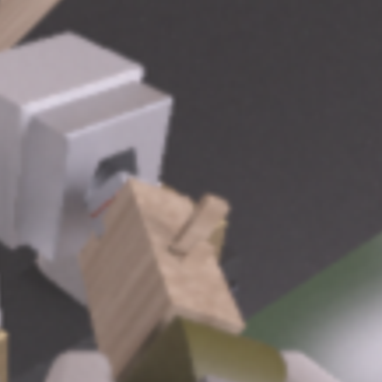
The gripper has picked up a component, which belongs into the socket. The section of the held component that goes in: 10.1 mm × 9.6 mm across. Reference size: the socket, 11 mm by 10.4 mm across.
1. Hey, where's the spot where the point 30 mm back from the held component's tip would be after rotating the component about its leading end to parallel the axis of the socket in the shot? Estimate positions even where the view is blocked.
(306, 315)
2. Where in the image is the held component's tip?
(123, 200)
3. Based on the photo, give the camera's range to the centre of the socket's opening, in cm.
12.3 cm
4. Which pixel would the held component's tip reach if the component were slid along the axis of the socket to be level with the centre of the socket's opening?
(108, 191)
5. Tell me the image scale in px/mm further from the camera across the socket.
4.1
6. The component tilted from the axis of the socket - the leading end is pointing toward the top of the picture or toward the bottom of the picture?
up
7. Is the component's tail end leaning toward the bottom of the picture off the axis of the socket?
yes
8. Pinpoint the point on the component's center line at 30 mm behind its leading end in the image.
(171, 349)
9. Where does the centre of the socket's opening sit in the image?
(113, 181)
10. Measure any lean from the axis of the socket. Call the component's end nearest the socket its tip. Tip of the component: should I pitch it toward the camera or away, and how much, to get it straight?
Toward, 27°
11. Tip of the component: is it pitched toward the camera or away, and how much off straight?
Away, 27°
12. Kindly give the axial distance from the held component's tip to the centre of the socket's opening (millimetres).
3 mm
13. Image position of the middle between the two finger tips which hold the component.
(173, 380)
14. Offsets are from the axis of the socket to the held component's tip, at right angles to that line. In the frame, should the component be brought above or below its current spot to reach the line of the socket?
Above
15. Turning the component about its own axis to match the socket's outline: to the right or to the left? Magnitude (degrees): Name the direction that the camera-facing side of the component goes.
left, 22°
